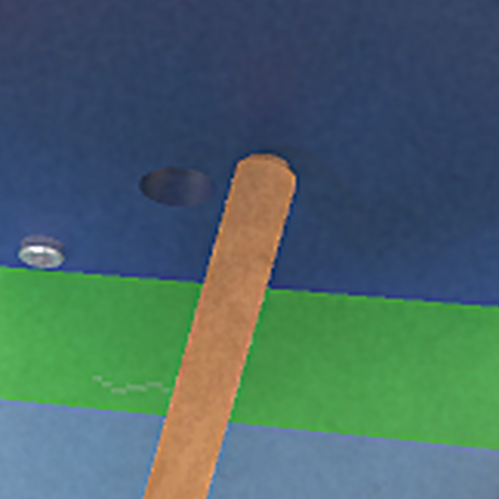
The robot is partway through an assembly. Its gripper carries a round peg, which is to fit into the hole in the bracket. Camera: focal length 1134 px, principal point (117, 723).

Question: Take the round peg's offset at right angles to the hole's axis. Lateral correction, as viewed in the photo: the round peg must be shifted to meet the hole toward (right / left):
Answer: Left

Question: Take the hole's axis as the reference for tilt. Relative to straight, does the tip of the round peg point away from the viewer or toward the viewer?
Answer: toward

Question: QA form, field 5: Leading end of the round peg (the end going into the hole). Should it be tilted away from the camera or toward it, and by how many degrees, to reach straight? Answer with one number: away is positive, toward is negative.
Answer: 5°

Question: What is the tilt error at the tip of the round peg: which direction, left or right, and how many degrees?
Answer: Right, 11°

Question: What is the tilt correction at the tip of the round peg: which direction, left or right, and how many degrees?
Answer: Left, 11°

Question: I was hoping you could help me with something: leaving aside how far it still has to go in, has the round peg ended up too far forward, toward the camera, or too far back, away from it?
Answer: forward
